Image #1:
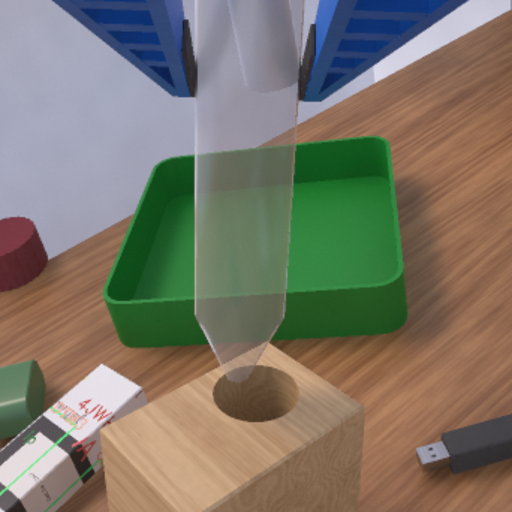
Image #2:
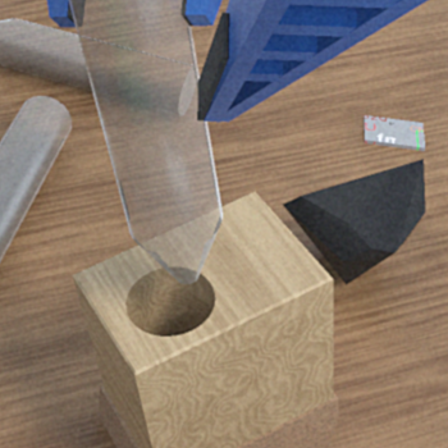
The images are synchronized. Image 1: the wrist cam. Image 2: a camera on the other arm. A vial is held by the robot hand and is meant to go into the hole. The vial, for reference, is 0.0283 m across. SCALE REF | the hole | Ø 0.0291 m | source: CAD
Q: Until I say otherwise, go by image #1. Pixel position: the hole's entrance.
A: (256, 392)
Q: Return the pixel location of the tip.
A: (237, 375)
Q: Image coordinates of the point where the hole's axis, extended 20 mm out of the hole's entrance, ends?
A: (255, 342)
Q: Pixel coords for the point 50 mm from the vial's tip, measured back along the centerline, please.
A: (242, 240)
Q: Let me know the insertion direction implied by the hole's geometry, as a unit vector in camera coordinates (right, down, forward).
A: [0.01, 0.92, 0.40]
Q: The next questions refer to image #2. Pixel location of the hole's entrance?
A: (170, 300)
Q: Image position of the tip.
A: (187, 276)
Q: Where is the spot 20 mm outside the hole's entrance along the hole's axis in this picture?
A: (162, 259)
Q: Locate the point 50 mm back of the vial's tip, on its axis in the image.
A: (162, 157)
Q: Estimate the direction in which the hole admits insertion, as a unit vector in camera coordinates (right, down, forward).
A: [0.17, 0.68, 0.72]
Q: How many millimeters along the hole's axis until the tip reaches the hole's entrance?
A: 9 mm
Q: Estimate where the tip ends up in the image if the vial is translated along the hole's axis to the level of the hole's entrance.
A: (190, 295)
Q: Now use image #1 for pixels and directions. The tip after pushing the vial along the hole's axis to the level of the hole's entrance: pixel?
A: (237, 398)
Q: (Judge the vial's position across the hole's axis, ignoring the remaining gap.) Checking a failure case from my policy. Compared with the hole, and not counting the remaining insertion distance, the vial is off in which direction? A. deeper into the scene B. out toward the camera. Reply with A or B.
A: B
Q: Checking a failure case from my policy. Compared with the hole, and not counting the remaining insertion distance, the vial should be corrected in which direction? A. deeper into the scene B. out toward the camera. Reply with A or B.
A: A
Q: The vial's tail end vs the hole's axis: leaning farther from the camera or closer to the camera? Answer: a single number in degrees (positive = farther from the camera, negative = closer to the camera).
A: -0.7
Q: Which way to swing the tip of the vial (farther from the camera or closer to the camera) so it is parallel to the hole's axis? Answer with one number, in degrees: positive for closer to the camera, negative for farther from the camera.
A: 0.7
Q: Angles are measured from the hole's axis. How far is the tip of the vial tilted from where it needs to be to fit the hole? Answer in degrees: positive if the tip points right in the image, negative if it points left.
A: -2.5°
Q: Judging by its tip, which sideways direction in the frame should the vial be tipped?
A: Right
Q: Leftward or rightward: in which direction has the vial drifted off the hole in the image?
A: Leftward
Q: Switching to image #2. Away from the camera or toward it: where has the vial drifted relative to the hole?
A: Away from it
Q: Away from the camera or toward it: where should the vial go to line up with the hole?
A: Toward it
